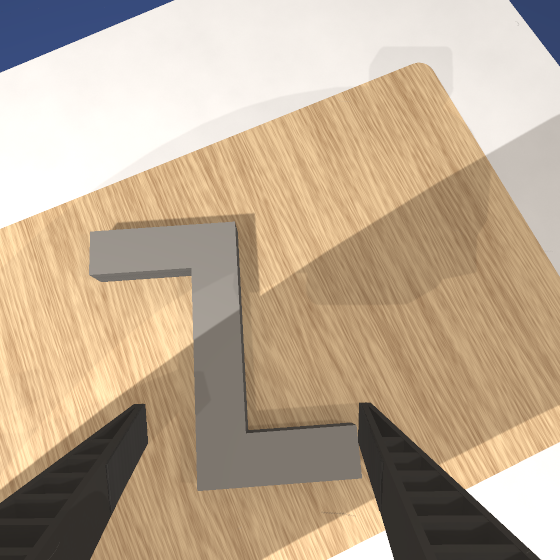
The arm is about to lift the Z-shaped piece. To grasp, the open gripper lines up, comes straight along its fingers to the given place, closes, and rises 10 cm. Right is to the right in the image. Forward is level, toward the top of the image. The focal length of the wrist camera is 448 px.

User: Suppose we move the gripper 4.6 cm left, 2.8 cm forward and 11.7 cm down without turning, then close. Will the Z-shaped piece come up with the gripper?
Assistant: Yes
